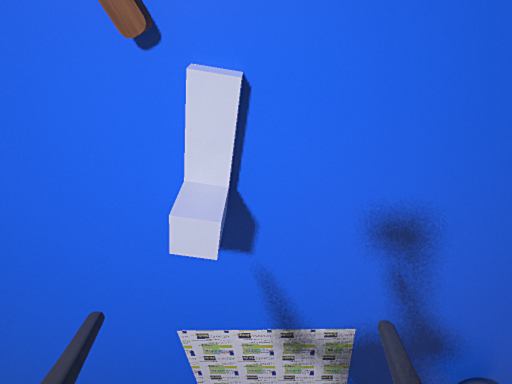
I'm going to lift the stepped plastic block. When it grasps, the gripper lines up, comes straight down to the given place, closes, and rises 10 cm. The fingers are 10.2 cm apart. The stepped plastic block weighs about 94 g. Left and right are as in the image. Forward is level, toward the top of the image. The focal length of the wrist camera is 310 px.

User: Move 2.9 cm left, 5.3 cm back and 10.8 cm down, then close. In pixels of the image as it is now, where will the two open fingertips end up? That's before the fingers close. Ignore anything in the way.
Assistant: (149, 229) and (282, 232)

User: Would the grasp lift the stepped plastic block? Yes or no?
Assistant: Yes
